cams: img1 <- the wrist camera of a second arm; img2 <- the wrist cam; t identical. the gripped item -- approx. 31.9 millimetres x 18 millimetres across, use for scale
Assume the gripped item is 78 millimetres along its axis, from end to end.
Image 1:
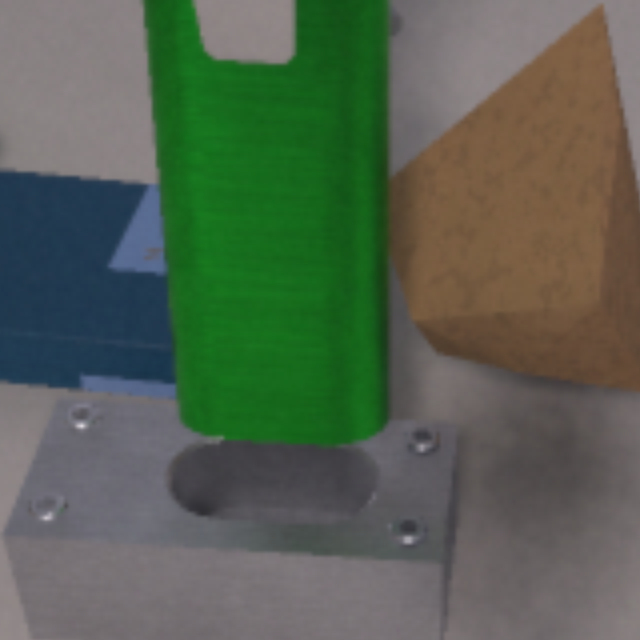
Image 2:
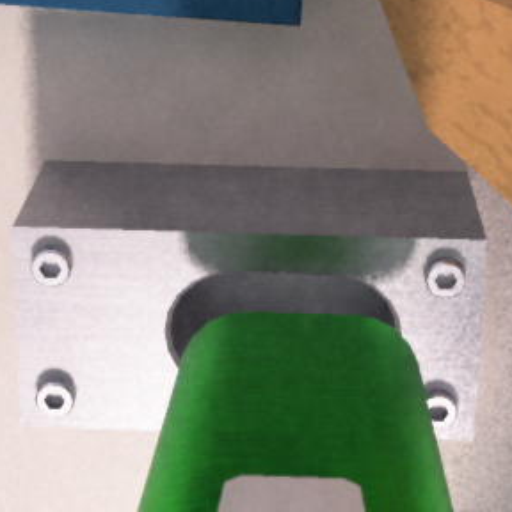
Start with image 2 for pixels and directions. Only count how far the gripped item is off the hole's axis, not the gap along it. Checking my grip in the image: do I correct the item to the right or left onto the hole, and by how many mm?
Left, 2.5 mm
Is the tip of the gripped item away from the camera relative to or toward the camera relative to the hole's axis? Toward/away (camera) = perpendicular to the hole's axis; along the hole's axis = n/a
toward
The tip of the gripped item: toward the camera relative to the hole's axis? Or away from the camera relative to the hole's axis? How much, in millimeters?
toward, 0.9 mm
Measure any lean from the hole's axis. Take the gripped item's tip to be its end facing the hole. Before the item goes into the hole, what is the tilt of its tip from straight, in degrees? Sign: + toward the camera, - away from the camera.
-12°
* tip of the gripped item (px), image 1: (284, 412)
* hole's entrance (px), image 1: (274, 477)
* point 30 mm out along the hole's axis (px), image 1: (258, 325)
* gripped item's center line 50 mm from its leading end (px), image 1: (270, 86)
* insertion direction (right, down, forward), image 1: [-0.06, 0.71, 0.70]
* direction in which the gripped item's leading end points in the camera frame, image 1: [-0.06, 0.84, 0.54]
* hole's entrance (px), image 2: (283, 334)
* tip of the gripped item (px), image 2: (299, 379)
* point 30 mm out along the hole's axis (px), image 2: (277, 464)
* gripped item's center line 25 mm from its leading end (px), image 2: (297, 458)
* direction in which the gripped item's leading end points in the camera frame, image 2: [0.03, -0.07, 1.00]
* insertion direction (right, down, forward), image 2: [0.03, -0.27, 0.96]
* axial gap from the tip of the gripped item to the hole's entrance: 12.9 mm
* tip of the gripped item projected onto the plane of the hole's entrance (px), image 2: (300, 329)
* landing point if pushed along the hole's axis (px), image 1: (290, 474)
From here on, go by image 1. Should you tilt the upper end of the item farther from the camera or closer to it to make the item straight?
closer
